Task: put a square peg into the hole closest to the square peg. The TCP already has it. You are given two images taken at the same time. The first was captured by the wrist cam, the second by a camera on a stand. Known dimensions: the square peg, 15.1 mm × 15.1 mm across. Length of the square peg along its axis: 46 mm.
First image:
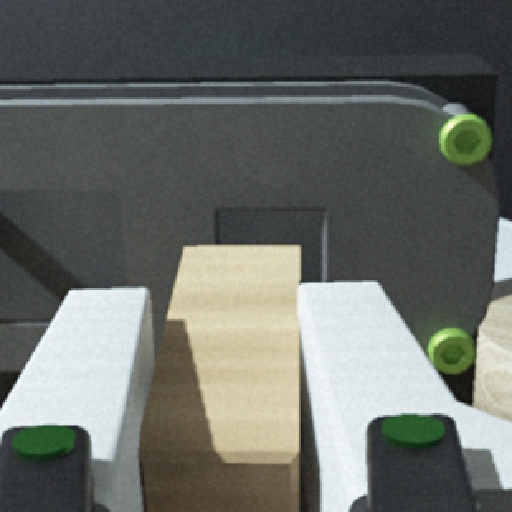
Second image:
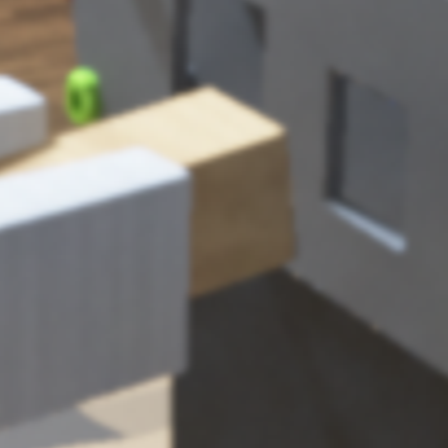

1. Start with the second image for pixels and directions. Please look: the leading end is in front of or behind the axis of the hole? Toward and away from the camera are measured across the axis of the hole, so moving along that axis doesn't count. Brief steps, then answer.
The second image: leading end at (257, 171), hole at (365, 157)
The first image: leading end at (243, 294), hole at (270, 261)
Let g be the gap along the axis, d the offset away from the second image's camera, and s the offset downward in the second image
s ≈ -0.5 mm
In the second image it looks 11.8 mm out along the axis: 0.85 g + 0.52 d = 11.8
In the first image it looks -2.6 mm across the axis (right is positive): -0.81 d + 0.58 s = -2.6
Solving: g = 12.1 mm, d = 2.9 mm
Final answer: behind
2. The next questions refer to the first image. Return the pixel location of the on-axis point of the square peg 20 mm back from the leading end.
(235, 373)
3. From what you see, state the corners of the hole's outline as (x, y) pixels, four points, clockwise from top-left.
(216, 211), (323, 211), (322, 310), (220, 309)
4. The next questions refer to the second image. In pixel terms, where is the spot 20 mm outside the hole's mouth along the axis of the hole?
(207, 185)
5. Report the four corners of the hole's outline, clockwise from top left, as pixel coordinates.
(330, 70), (406, 112), (400, 246), (325, 200)
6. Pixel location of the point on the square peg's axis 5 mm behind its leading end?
(218, 184)
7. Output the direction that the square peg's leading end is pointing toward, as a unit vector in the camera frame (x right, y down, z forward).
[0.86, -0.22, 0.46]
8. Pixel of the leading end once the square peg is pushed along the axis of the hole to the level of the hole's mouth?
(351, 155)
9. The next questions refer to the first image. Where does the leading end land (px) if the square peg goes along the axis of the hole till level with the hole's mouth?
(251, 265)
